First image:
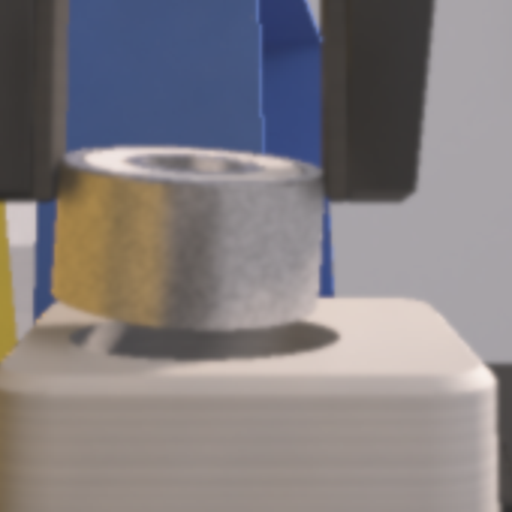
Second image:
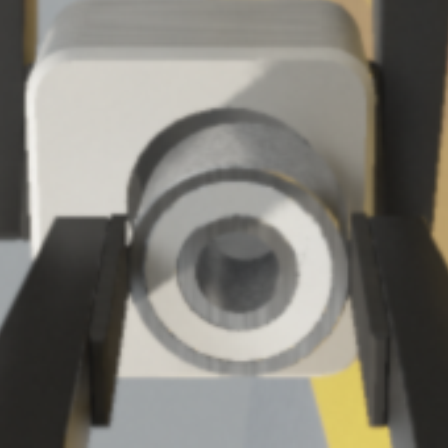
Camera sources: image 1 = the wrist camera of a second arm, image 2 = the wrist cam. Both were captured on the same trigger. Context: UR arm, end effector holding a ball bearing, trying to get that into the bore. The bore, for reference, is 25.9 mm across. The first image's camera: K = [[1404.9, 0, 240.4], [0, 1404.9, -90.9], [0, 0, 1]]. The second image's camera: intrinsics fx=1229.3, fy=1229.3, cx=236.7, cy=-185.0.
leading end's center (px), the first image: [185, 295]
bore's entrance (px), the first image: [205, 335]
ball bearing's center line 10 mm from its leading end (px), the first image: [191, 190]
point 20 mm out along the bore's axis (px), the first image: [205, 123]
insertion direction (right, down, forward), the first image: [0.00, 0.99, -0.13]
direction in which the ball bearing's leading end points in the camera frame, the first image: [-0.06, 1.00, -0.05]
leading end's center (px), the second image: [244, 222]
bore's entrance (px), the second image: [228, 202]
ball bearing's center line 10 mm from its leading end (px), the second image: [239, 261]
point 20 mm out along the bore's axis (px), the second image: [227, 296]
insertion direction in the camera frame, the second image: [0.00, -0.21, 0.98]
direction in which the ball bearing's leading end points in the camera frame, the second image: [0.06, -0.13, 0.99]
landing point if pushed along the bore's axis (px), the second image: [243, 207]
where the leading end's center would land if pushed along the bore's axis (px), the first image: [185, 334]
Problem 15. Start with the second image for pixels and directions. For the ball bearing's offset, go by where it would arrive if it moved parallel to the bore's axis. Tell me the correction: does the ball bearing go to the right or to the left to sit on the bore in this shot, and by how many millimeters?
To the left, 2 millimeters
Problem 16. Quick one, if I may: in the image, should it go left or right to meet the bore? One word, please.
left
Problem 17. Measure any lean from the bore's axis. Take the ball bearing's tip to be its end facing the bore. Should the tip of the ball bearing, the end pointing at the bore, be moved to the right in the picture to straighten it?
No
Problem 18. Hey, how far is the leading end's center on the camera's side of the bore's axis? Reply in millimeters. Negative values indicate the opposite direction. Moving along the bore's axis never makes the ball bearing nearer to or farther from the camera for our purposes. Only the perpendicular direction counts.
-1
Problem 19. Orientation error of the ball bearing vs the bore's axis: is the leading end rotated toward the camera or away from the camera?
away
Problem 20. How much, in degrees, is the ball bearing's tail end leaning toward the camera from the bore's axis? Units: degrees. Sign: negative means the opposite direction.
5
